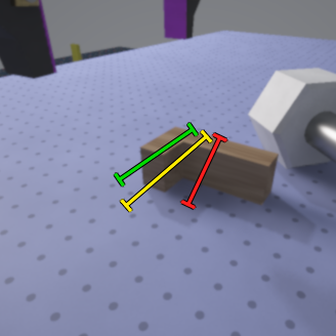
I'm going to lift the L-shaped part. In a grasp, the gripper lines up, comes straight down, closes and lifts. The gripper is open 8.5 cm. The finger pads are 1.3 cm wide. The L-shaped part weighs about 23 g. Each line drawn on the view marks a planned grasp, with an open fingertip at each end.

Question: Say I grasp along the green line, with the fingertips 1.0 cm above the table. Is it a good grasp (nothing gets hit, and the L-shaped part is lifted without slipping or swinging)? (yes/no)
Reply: no
